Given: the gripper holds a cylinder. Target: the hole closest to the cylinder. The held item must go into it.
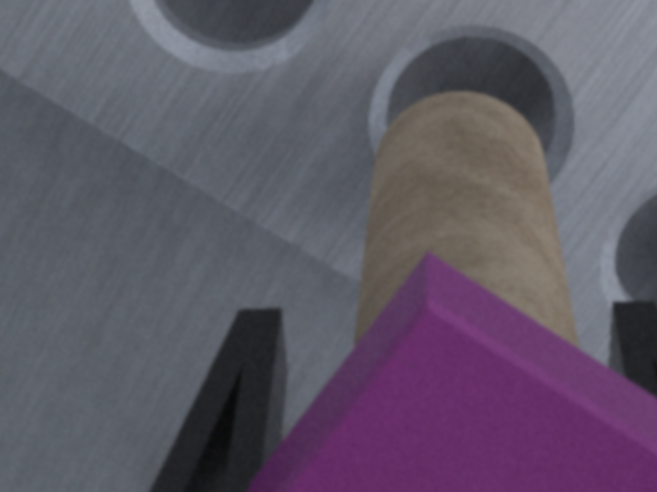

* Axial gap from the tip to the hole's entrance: 9 mm
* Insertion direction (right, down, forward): [-0.01, -0.25, 0.97]
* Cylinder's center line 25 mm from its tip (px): [463, 274]
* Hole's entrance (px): [472, 123]
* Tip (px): [459, 172]
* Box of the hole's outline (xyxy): [386, 41, 557, 203]
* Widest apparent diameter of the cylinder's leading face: 172 px
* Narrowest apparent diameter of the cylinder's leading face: 159 px

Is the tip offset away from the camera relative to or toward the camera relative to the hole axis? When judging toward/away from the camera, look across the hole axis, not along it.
Away

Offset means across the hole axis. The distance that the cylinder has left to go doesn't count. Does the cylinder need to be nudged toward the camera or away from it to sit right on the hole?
Toward it
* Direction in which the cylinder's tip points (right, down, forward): [-0.01, -0.25, 0.97]
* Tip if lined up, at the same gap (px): [474, 152]
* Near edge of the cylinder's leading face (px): [454, 91]
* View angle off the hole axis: 21°
